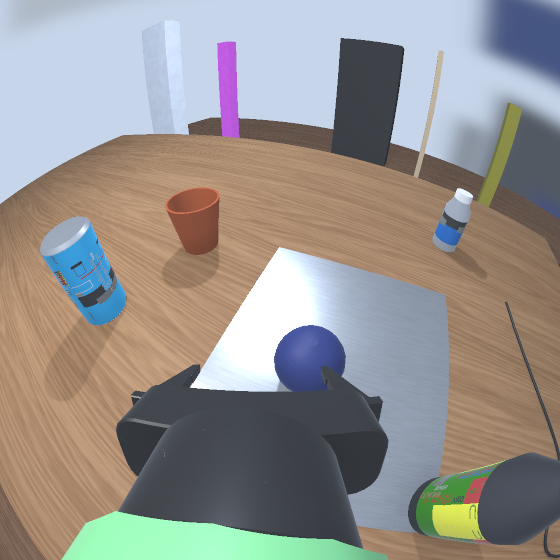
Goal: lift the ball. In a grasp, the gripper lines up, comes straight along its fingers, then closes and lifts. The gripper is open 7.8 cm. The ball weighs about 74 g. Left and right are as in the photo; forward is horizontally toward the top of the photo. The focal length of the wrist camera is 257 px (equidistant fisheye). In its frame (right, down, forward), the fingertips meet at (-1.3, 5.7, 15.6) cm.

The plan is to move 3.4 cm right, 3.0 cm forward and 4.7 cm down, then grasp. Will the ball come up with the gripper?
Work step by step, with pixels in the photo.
Open fingertips: (258, 361) and (348, 360)
Their height above the table: 3.2 cm
Way in: clear.
The fingers overlap it by 2.8 cm from their tips.
Width at the pads: 6.0 cm
Once gripped, the pads press on it head-on.
Weight: about 74 g
Center of mass: (309, 360)
The pads can hold that.
Answer: Yes
